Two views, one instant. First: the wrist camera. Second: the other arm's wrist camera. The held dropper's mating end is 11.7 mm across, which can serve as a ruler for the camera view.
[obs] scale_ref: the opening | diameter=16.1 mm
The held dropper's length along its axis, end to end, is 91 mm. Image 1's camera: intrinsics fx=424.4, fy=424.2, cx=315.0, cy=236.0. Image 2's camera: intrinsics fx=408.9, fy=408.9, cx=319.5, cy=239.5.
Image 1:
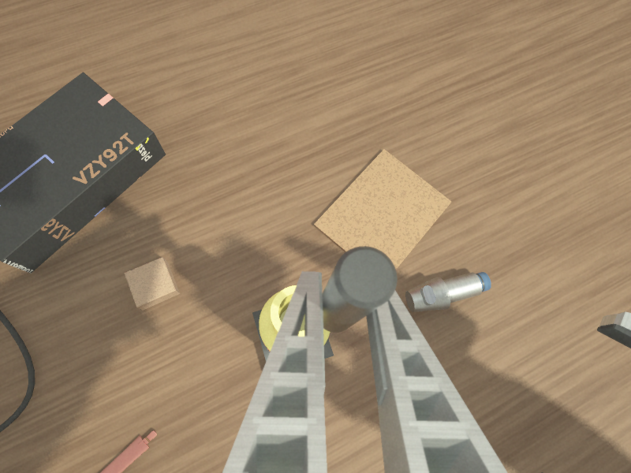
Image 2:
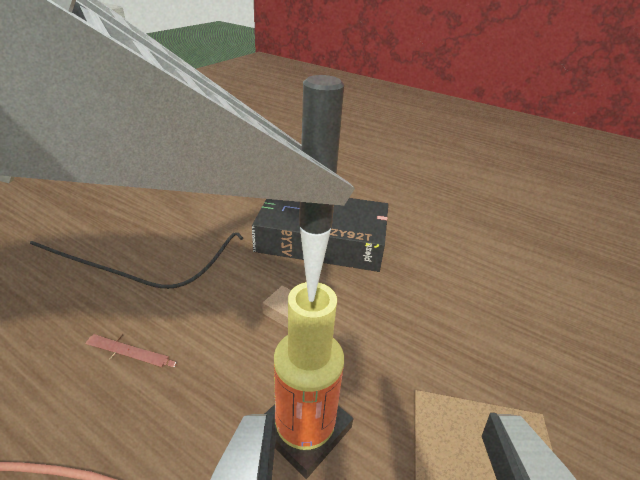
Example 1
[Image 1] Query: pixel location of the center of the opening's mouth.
(297, 312)

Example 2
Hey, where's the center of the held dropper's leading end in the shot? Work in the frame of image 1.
(323, 325)

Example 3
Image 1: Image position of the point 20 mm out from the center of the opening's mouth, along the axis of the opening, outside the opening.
(299, 304)

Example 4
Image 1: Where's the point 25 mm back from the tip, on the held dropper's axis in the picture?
(330, 318)

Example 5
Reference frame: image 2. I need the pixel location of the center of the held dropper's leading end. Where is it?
(311, 299)

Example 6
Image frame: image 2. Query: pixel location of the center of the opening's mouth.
(312, 298)

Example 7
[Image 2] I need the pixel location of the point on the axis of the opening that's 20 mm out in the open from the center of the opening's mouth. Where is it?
(314, 266)

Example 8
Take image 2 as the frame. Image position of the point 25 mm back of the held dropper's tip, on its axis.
(313, 254)

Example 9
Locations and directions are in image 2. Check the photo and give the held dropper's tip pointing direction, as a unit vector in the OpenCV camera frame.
[-0.05, 0.79, 0.61]

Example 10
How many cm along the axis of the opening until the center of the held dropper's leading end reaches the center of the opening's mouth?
1.19 cm

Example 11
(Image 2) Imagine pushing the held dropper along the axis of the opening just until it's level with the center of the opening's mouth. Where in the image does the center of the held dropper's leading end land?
(310, 318)

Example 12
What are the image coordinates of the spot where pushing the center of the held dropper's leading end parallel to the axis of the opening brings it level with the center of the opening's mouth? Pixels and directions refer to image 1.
(321, 328)

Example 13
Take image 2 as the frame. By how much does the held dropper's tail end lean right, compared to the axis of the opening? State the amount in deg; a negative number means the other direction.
0

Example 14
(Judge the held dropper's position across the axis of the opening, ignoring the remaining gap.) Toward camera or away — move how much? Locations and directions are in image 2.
12.1 mm away from the camera.

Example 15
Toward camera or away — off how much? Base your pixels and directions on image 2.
12.1 mm toward the camera.

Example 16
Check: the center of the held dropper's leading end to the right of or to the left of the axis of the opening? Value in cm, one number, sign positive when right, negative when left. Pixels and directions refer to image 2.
-0.06

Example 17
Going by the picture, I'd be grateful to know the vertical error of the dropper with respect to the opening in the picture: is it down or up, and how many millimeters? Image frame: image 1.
Down, 6.9 mm

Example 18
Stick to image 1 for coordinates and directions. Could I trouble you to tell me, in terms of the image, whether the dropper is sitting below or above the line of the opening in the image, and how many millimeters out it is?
Below, 6.9 mm
